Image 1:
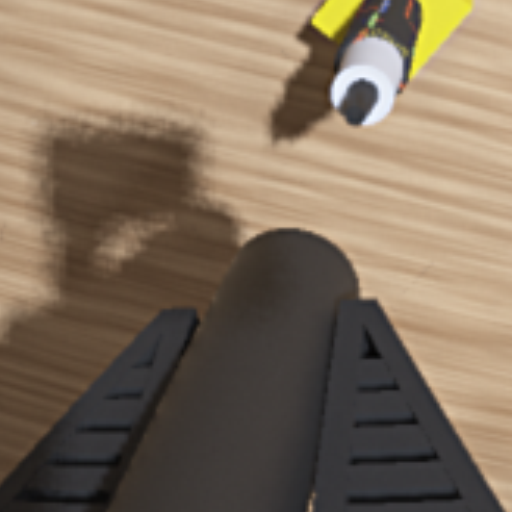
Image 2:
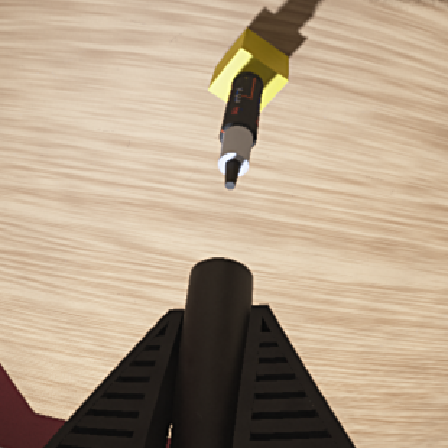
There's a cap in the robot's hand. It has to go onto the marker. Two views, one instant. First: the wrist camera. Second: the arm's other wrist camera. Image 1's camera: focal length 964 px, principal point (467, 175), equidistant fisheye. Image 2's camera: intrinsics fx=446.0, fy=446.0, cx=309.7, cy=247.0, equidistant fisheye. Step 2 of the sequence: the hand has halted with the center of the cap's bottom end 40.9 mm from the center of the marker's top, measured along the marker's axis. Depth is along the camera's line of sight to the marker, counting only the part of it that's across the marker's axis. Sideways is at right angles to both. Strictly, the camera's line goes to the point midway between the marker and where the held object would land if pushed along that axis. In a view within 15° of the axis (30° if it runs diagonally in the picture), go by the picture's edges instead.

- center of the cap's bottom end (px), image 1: (294, 287)
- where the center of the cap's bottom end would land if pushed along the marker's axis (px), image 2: (236, 169)
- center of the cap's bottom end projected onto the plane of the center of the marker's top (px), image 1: (339, 155)
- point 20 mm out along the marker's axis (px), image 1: (338, 166)
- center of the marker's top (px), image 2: (229, 185)
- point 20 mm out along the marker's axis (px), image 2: (222, 232)
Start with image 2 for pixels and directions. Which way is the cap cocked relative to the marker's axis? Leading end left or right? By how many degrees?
left, 1.2°
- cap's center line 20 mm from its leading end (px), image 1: (256, 387)
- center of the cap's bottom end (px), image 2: (221, 277)
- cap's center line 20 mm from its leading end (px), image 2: (215, 352)
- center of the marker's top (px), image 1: (355, 116)
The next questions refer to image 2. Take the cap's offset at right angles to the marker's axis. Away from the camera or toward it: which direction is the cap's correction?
Away from the camera.
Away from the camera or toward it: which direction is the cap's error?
Toward the camera.
